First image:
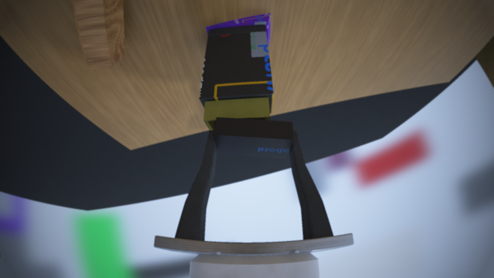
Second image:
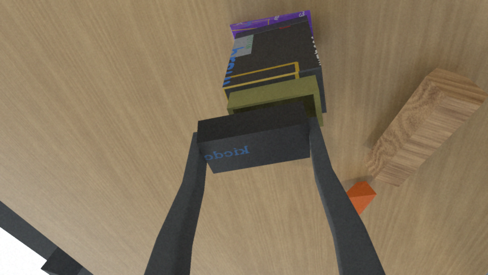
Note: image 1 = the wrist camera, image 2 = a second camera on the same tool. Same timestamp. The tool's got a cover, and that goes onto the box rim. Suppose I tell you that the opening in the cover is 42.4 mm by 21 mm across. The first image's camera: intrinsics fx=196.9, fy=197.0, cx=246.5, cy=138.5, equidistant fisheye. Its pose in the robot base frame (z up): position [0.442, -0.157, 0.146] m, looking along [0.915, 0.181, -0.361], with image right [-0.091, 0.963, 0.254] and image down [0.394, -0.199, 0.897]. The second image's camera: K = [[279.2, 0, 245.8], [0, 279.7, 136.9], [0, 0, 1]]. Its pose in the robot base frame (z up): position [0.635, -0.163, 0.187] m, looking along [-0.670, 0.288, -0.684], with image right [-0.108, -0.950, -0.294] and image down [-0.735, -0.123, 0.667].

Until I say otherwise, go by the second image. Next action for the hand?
Tilt the cover's rear end 7.3° to the left and 9.9° toward the viewer, pivoting on its leading end. Turn it 4.0° anticlockwise, as seen from its rear end. Move the cover 10 mm to the right and 3 mm toward the viewer. Then slide it straight on.

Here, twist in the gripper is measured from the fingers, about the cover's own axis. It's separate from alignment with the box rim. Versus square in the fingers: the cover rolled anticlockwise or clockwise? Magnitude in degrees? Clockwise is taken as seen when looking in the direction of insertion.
0.1° anticlockwise

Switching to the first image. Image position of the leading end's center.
(253, 130)

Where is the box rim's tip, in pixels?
(237, 125)

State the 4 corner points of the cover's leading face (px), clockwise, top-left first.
(216, 116), (292, 121), (285, 142), (220, 137)

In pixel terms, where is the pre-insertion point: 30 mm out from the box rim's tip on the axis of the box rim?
(238, 171)

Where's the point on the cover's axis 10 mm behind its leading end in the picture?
(252, 143)

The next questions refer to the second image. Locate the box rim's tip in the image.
(275, 117)

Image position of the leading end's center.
(254, 128)

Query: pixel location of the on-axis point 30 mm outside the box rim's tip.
(276, 165)

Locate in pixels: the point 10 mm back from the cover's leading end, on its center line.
(255, 145)

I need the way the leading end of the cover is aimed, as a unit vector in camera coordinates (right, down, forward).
[-0.06, -0.77, 0.64]

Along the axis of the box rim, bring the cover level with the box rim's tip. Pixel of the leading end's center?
(254, 122)

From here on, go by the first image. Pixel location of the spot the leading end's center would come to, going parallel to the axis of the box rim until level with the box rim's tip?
(253, 123)

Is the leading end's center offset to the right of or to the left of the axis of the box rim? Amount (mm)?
10 mm right

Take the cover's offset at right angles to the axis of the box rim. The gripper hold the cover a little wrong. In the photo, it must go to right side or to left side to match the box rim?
Left side
